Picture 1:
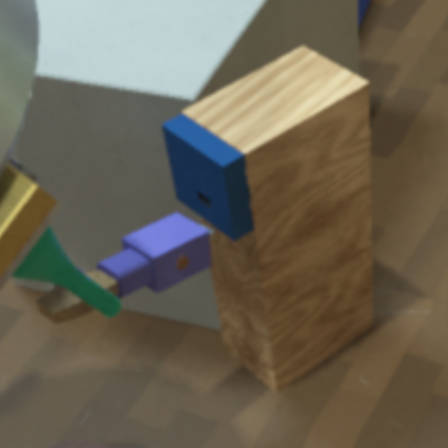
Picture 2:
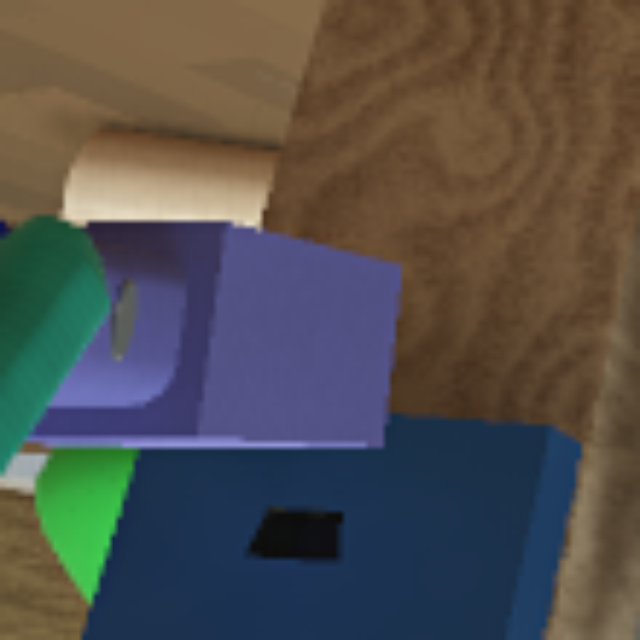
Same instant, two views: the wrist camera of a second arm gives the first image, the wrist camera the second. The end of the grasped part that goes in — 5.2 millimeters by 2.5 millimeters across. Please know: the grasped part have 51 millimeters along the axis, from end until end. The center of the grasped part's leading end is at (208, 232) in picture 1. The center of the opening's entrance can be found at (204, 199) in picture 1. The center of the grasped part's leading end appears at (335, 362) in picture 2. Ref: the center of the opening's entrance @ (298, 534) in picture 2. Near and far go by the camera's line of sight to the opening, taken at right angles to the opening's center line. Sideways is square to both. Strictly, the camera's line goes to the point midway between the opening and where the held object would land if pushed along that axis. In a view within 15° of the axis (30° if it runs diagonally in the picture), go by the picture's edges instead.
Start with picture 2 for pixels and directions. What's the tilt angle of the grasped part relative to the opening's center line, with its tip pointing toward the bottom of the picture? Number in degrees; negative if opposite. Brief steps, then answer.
Tip at (335, 362)
20 mm back along its center line: (126, 334)
If it were straight, that would be at (167, 273)
The difference has a component of 73.2 px toward the bottom of the picture
At about 21.18 px/mm, that's 73.2 / 21.18 = 3.5 mm
Its back end leans asin(3.5 / 20) = 10° that way, so its tip points toward the top of the picture
So: -10
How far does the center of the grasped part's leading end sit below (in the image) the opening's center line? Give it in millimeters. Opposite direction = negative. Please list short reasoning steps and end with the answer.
Tip at (335, 362), opening at (298, 534)
Gap along the axis ≈ 0.5 mm
Pushed straight in, it lands at (338, 364)
Its miss has a component of 173.6 px toward the top of the picture
Scale that way ≈ 17.84 px/mm
Offset = 173.6 / 17.84 = 9.7 mm
So: -9.7
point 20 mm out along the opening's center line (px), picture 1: (140, 236)
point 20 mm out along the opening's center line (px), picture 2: (116, 478)
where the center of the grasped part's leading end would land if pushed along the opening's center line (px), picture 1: (210, 231)
